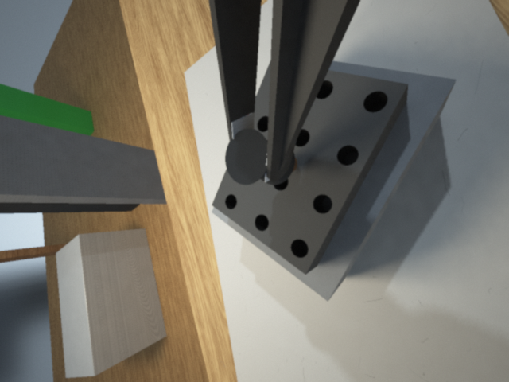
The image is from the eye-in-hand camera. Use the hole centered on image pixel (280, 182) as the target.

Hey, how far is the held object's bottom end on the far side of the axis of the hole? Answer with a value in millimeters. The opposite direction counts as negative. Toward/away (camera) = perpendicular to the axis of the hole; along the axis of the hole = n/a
-5.0

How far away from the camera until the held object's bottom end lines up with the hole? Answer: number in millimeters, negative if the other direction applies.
5.0

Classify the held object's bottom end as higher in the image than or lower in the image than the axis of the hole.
Higher

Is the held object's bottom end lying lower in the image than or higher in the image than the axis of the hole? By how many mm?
13.5 mm higher

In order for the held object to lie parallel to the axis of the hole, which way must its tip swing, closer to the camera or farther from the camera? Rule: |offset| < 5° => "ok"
ok

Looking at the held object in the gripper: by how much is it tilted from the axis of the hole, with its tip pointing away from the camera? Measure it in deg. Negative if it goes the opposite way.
-1

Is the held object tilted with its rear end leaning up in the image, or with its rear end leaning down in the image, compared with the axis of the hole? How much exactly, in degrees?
5° down

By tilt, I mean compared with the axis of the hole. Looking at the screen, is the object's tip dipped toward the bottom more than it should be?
No
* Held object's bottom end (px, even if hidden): [289, 164]
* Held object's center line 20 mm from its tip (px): [274, 161]
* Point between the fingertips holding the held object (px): [258, 162]
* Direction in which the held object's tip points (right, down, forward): [0.58, -0.02, 0.82]
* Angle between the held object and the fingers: 52°
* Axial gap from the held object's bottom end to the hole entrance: 4.7 mm
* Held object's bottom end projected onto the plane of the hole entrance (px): [292, 165]
